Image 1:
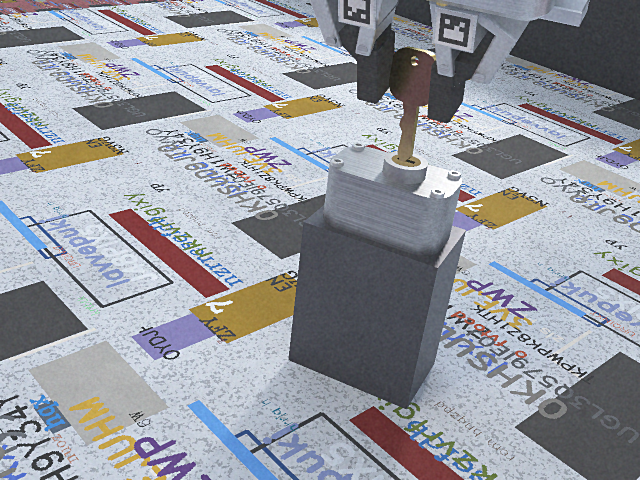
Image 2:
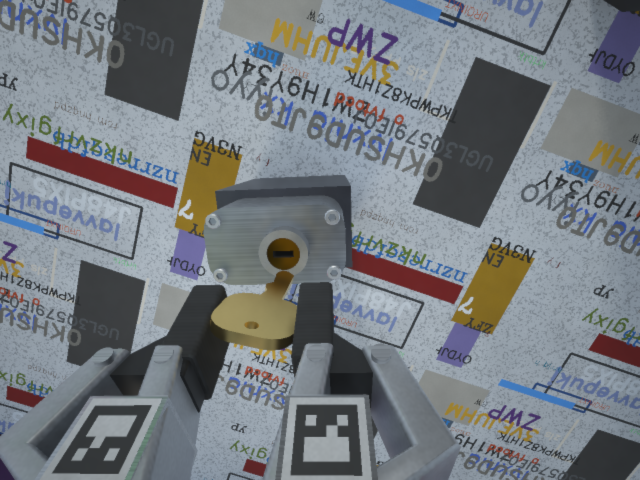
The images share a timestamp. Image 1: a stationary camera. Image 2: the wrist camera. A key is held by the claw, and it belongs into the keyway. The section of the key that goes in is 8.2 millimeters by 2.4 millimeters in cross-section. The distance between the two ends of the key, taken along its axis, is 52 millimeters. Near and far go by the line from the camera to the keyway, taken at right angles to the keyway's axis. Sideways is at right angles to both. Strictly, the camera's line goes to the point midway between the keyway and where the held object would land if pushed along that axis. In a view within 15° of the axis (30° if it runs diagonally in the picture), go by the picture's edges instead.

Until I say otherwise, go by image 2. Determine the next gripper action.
Swing the key's rear end 3.6° to the right, pivoting on its tip. Roll it 13.1° anticlockwise, as seen from its rear end. Move the key 4 mm to the left and 7 mm toward the viewer. Then slide it straight in.
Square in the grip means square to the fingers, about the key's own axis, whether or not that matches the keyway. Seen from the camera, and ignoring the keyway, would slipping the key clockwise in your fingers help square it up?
No
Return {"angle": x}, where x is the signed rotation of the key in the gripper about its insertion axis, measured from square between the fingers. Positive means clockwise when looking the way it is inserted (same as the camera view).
{"angle": 13.1}
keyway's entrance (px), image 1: [406, 160]
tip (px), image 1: [402, 160]
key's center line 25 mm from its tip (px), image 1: [410, 108]
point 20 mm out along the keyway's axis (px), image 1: [413, 121]
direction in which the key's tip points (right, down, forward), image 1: [-0.08, 0.89, 0.45]
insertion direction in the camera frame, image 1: [-0.11, 0.86, 0.50]
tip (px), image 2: [285, 273]
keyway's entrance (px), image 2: [283, 254]
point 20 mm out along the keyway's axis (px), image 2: [274, 271]
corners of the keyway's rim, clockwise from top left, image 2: [272, 251], [293, 250], [293, 257], [273, 257]
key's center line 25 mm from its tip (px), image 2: [270, 297]
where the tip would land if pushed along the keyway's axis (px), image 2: [286, 271]
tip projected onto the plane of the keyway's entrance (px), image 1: [401, 166]
